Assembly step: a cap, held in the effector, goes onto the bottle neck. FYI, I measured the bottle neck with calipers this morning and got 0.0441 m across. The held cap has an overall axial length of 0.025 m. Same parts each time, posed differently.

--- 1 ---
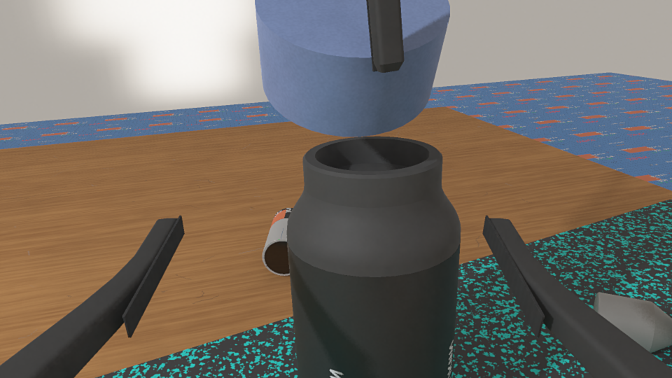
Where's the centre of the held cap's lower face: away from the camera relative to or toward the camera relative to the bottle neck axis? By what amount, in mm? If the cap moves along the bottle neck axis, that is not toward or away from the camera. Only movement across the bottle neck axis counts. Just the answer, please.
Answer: toward, 3.0 mm
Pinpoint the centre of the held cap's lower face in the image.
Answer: (347, 78)

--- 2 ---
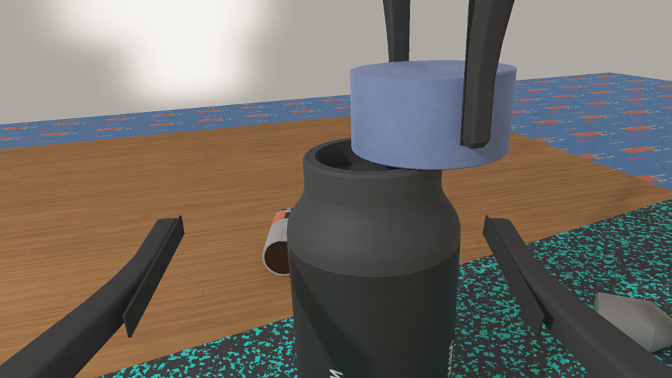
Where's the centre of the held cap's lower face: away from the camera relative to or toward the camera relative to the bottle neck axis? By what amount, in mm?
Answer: away, 6.5 mm
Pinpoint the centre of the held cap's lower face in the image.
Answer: (427, 146)

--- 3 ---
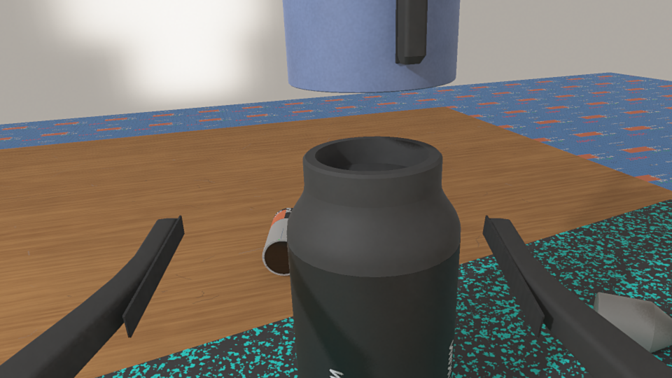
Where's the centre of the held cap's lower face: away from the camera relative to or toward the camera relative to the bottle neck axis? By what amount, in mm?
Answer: 0.0 mm
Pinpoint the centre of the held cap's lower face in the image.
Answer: (371, 79)

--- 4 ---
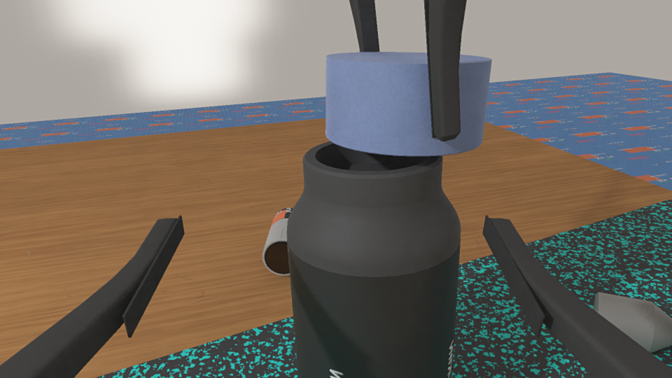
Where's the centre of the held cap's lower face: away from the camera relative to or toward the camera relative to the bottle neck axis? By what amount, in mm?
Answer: away, 5.3 mm
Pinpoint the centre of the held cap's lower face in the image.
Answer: (402, 136)

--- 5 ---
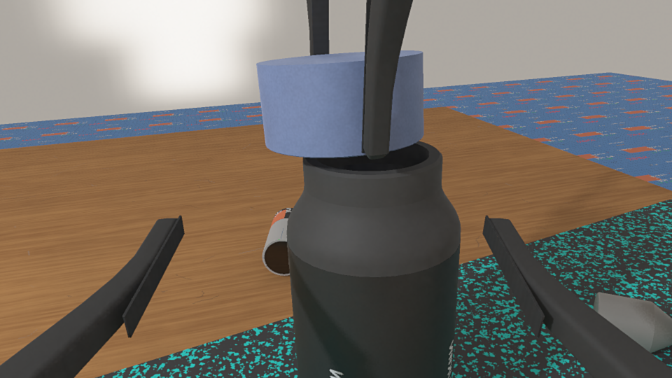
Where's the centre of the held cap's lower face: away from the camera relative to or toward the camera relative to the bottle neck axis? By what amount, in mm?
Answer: away, 1.1 mm
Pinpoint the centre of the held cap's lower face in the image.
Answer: (344, 137)

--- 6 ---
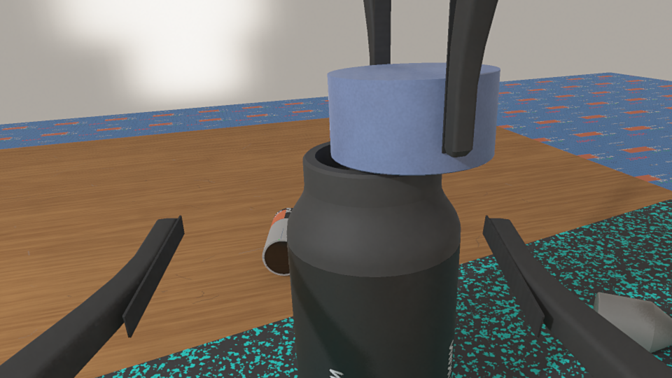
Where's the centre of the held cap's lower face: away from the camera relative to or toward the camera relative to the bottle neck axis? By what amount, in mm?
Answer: toward, 1.5 mm
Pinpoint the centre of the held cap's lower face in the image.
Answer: (410, 151)

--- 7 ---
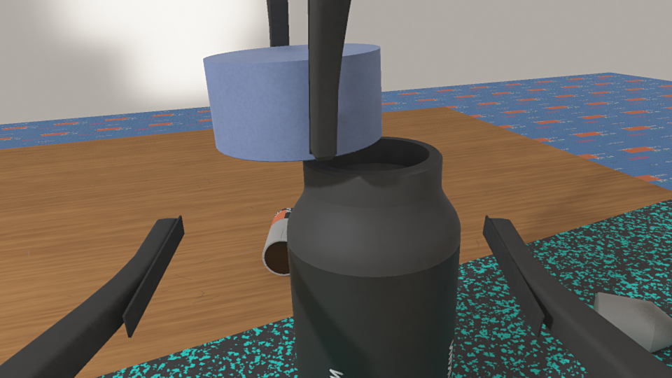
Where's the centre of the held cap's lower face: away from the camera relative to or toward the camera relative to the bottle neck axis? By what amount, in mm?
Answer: toward, 5.7 mm
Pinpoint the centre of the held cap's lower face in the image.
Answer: (299, 136)

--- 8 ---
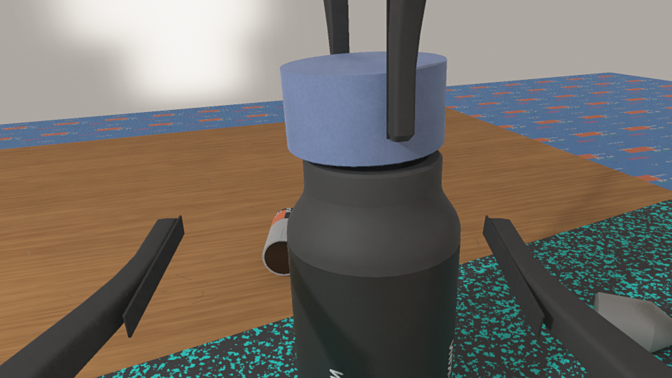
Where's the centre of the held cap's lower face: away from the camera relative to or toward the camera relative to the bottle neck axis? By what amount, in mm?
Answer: away, 2.4 mm
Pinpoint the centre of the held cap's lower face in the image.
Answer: (365, 140)
